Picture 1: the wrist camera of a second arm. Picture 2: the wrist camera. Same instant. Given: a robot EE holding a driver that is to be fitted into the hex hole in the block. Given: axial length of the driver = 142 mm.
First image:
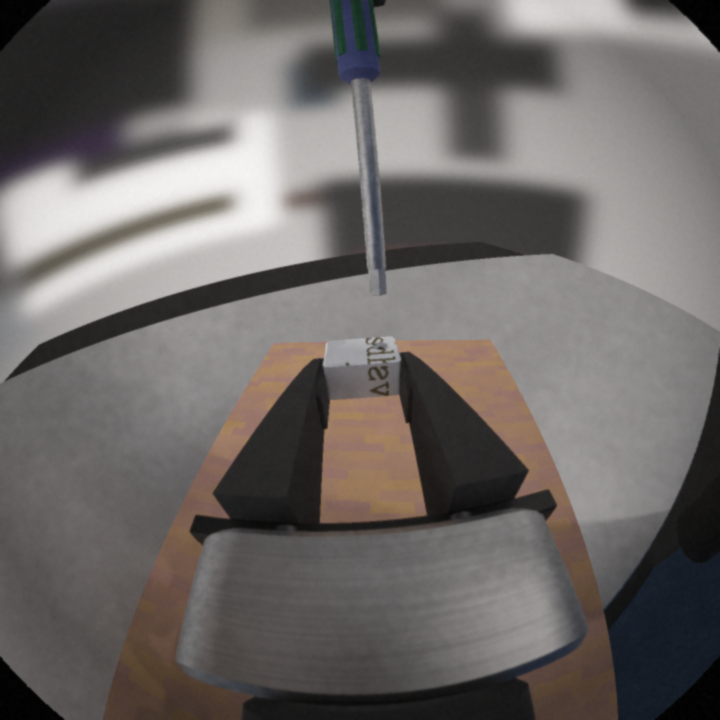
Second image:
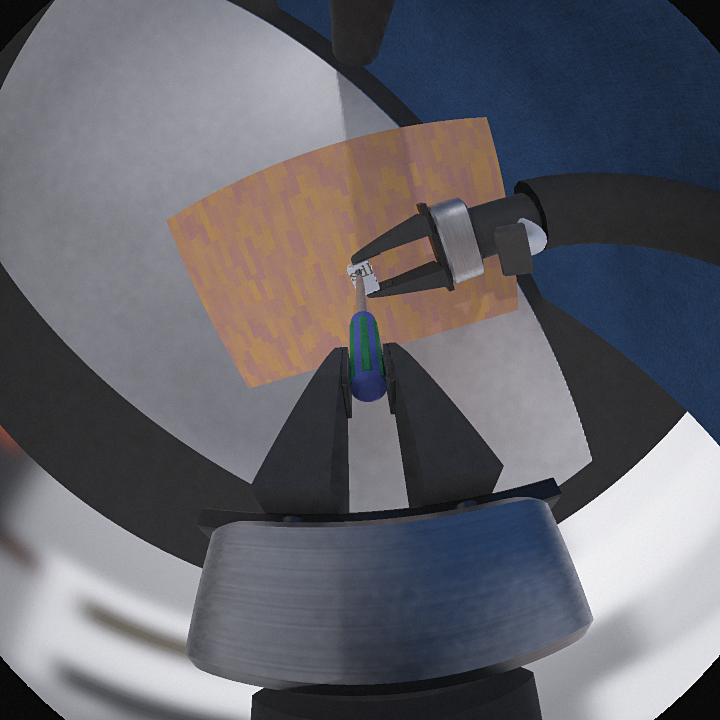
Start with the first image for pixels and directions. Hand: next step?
Twist the driver 4° clockwise, as seen from its back end. Then push it straight in.
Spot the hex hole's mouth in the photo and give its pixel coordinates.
[380, 346]
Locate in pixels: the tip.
[378, 293]
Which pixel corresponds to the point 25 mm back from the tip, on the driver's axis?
[373, 225]
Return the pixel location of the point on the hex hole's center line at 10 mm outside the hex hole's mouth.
[379, 323]
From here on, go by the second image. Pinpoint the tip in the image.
[359, 279]
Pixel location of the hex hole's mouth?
[358, 272]
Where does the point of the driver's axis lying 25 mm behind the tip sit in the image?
[360, 289]
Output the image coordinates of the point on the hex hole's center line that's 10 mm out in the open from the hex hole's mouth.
[358, 275]
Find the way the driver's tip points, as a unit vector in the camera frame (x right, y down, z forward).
[-0.03, -0.53, 0.85]
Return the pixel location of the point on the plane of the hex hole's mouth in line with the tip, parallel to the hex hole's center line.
[358, 272]
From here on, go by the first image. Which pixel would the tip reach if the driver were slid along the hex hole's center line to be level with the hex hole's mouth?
[380, 346]
